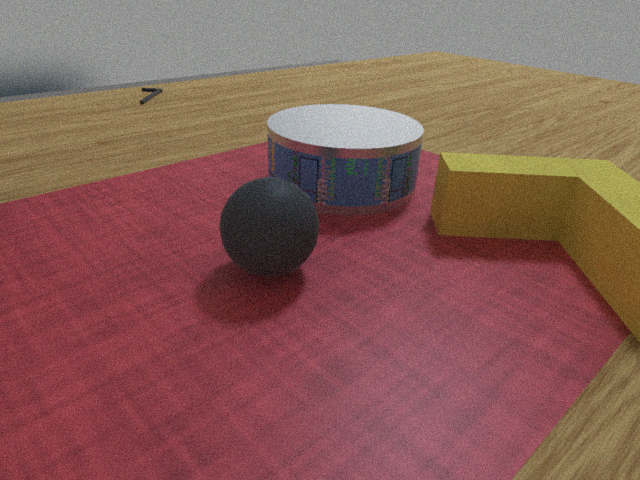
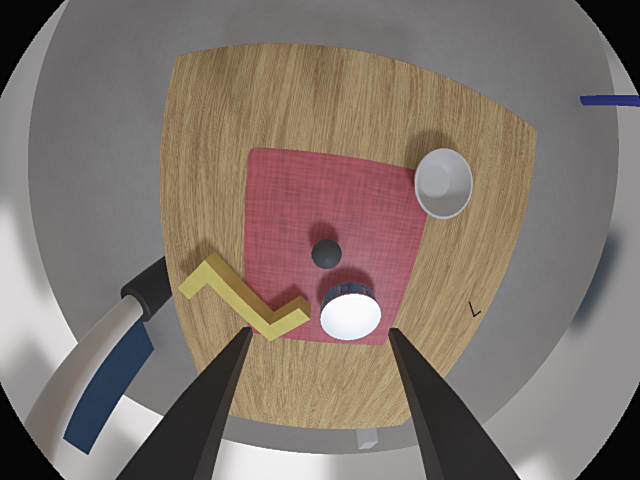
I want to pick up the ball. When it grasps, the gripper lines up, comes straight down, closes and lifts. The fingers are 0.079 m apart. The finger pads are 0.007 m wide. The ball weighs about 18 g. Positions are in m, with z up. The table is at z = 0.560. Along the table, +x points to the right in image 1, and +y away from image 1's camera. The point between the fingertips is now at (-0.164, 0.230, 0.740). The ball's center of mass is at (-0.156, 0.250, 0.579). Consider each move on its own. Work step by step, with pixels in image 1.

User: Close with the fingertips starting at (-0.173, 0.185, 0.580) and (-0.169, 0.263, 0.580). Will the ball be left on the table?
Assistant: Open fingertips: (186, 335) and (242, 209)
Their height above the table: 0.020 m
Way in: a finger hits the ball at (247, 189).
Answer: Yes.

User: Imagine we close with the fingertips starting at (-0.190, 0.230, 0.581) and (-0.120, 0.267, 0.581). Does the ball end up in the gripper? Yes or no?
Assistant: Open fingertips: (168, 245) and (359, 207)
Their height above the table: 0.021 m
Way in: clear.
The fingers overlap it by 0.017 m from their tips.
Width at the pads: 0.037 m
Once gripped, the pads press on it about 10° from head-on.
Weight: about 18 g
Center of mass: (269, 227), 0.002 m horizontally from the middle of where it's gripped
The pads can hold that.
Answer: Yes

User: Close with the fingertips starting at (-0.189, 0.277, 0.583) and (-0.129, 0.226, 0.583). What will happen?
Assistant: Open fingertips: (198, 187) and (341, 252)
Their height above the table: 0.023 m
Way in: clear.
The fingers overlap it by 0.015 m from their tips.
Width at the pads: 0.036 m
Once gripped, the pads press on it about 10° from head-on.
Weight: about 18 g
Center of mass: (269, 227), 0.002 m horizontally from the middle of where it's gripped
The pads can hold that.
Answer: It's held firmly, and lifts cleanly.
